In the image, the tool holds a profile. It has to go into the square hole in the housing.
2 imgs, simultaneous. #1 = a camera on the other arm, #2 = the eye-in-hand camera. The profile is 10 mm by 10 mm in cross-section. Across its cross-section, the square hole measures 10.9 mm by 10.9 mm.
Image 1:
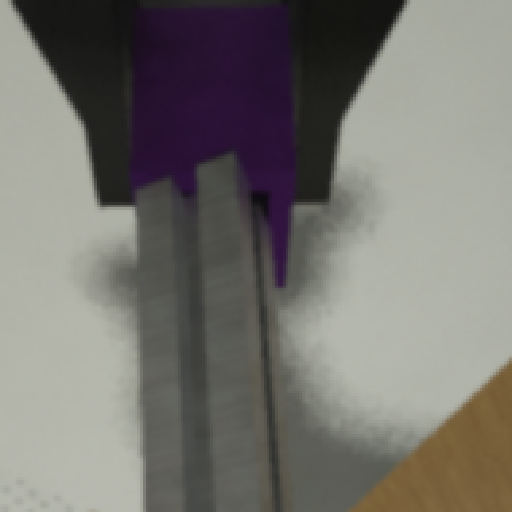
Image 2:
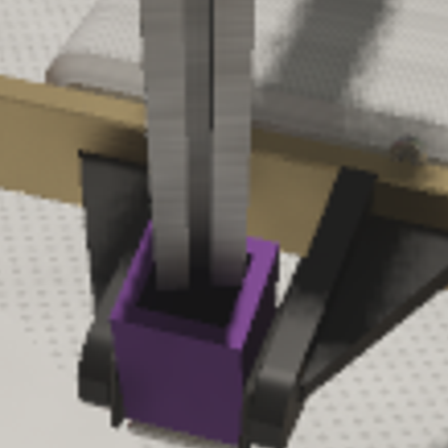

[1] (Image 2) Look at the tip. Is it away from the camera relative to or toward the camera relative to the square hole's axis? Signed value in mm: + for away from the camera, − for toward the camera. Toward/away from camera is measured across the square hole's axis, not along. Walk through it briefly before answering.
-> Image 2: tip at (197,252), square hole at (195,280)
Image 1: tip at (204,210), square hole at (214,235)
Let g be the gap along the axis, d the offset away from image 2's camera, and s the offset to the right in image 2
s ≈ 0.5 mm
In image 2 it looks 3.1 mm out along the axis: 0.62 g + 0.79 d = 3.1
In image 1 it looks -2.2 mm out along the axis: 0.73 g - 0.64 d - 0.24 s = -2.2
Solving: g = 0.4 mm, d = 3.6 mm
Final answer: 3.6

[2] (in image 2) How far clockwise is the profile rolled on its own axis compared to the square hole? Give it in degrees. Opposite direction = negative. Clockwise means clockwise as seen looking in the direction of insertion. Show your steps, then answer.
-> Across its tip, its midline runs from (154,255) to (240,250)
Matched to the square hole, that would run from (156,242) to (239,263)
So it's rolled about 22° counterclockwise
Final answer: -22

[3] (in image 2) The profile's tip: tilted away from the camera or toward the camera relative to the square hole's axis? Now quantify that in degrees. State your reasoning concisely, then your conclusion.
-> Tip at (197,252)
30 mm back along its center line: (194,48)
If it were straight, that would be at (183,46)
The difference has a component of 2.9 px toward the camera
At about 7.59 px/mm, that's 2.9 / 7.59 = 0.4 mm
Its back end leans asin(0.4 / 30) = 1° that way, so its tip points away from the camera
Final answer: Away, 1°

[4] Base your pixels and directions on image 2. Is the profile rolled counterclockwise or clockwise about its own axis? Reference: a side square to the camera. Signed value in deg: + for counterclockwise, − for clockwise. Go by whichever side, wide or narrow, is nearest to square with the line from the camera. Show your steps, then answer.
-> Across its tip, its midline runs from (154,255) to (240,250)
Square to the camera, that would run from (154,252) to (240,252)
So it's rolled about 4° counterclockwise
Final answer: 4

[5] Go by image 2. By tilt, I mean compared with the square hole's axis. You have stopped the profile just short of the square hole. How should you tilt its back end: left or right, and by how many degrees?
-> Left, 2°

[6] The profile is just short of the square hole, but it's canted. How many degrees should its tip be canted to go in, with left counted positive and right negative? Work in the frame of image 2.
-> -2°

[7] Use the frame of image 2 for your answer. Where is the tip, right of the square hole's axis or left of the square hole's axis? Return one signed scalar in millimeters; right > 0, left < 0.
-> 0.5
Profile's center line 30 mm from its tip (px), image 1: (220,486)
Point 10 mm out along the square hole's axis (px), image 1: (215,317)
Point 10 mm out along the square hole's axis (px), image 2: (191,221)
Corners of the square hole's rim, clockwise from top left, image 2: (165,234), (254,254), (227,328), (135,306)
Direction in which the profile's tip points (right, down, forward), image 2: [-0.01, 0.46, 0.89]
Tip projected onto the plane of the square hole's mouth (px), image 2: (197,254)
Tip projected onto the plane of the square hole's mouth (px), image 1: (204,207)
